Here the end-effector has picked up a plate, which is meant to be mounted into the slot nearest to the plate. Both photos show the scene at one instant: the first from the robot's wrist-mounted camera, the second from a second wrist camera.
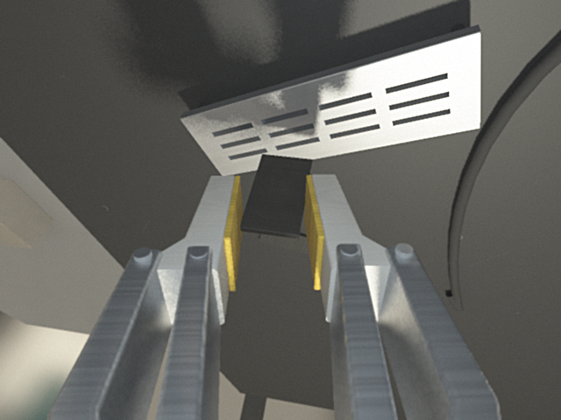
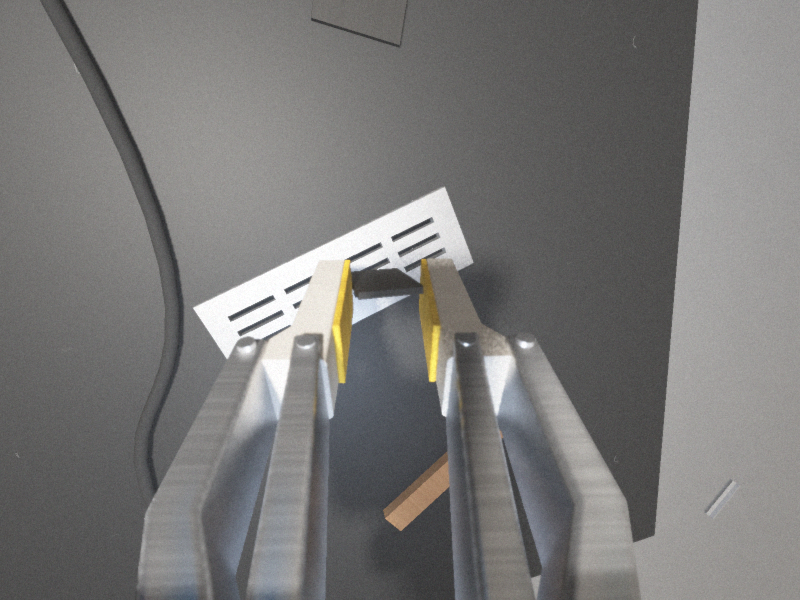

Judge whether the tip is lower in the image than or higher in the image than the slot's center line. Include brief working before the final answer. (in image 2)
Tip at [371, 272], slot at [368, 270]
Gap along the axis ≈ 17.7 mm
Pushed straight in, it lands at [365, 266]
Its miss has a component of 3.3 px toward the top of the picture
Scale that way ≈ 1.97 px/mm
Offset = 3.3 / 1.97 = 1.7 mm
Answer: Higher
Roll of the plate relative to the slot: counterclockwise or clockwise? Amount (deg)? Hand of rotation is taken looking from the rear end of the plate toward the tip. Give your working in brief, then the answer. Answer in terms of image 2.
Across its tip, its midline runs from [345, 274] to [396, 270]
Matched to the slot, that would run from [348, 284] to [394, 261]
So it's rolled about 22° clockwise
Answer: 22° clockwise
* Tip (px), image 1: [287, 158]
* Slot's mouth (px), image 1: [290, 130]
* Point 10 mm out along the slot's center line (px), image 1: [287, 144]
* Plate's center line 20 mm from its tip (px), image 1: [279, 190]
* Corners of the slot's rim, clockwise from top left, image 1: [268, 133], [312, 122], [314, 128], [270, 138]
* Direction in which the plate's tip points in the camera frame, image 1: [0.18, -0.78, 0.60]
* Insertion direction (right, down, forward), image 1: [0.18, -0.78, 0.60]
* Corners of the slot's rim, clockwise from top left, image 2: [345, 277], [387, 257], [390, 262], [348, 283]
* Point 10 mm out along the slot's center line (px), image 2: [371, 273]
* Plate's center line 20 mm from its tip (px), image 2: [379, 280]
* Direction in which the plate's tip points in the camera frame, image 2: [-0.22, -0.23, 0.95]
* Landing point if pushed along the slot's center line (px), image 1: [293, 133]
